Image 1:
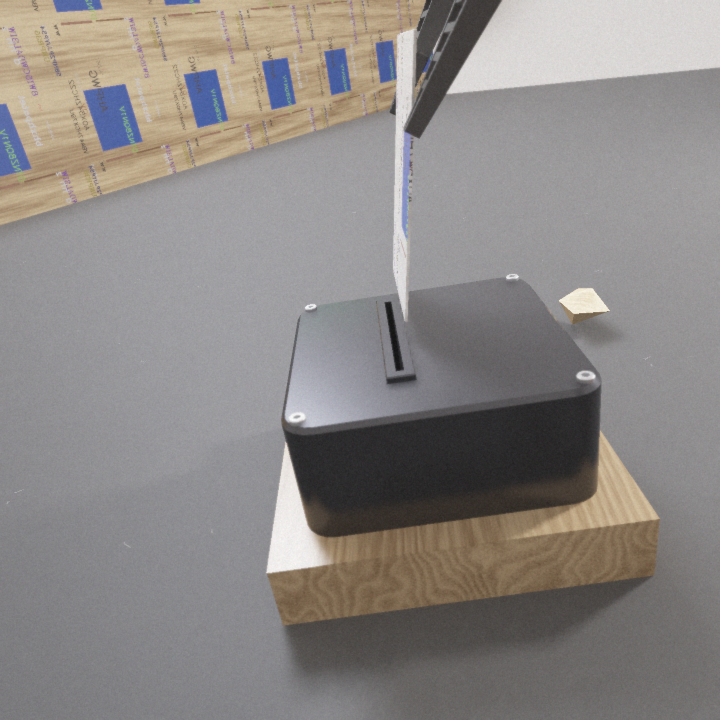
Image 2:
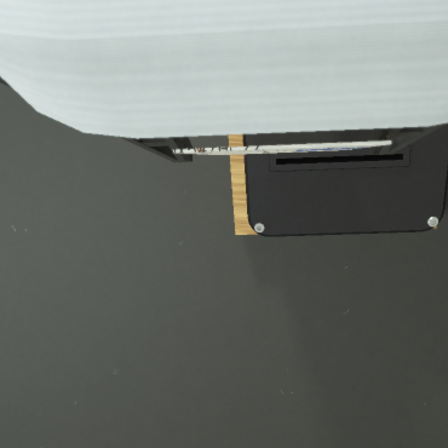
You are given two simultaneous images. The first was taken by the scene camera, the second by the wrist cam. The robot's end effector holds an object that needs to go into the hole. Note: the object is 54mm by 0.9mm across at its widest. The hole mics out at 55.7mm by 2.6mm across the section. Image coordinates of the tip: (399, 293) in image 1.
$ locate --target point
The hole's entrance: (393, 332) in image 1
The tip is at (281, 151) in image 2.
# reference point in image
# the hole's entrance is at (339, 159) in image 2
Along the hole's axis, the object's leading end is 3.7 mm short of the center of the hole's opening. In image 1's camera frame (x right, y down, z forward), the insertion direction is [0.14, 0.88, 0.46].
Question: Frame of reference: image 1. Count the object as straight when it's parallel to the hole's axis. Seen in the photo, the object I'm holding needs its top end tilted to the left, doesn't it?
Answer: Yes
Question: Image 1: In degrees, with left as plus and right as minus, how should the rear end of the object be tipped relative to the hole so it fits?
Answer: +8°
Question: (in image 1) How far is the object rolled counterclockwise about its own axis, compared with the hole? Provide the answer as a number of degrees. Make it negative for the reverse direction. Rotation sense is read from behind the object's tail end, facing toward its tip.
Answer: 0
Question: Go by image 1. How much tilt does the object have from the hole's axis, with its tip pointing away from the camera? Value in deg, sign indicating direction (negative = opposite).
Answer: 0
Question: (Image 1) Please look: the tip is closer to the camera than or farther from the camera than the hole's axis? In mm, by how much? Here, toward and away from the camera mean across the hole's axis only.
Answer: farther, 25.4 mm
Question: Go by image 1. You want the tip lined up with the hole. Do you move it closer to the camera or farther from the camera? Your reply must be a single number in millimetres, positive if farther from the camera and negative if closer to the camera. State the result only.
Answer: -25.4
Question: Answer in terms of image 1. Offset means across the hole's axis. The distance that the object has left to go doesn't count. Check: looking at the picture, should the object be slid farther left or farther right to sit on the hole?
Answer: Farther left
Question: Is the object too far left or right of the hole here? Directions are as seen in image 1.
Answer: right
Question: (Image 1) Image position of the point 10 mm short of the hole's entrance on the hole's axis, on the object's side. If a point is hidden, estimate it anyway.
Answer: (389, 305)
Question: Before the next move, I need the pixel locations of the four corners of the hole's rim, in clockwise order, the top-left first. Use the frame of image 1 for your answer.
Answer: (384, 302), (391, 301), (404, 370), (395, 371)
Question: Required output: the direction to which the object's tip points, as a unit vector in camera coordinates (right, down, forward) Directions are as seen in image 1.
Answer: [0.00, 0.89, 0.45]
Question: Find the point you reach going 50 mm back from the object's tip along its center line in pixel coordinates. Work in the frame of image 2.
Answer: (281, 149)
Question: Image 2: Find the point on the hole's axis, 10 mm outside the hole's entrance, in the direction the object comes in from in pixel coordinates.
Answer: (342, 162)
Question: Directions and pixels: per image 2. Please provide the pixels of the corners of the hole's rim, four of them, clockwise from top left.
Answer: (275, 158), (403, 153), (403, 159), (276, 164)
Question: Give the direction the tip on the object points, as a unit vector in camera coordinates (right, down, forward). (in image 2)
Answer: [0.03, -0.26, 0.97]
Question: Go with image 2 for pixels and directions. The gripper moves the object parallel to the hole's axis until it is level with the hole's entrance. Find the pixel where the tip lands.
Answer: (281, 150)
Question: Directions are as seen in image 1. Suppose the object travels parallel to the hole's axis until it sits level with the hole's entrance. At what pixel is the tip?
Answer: (400, 302)
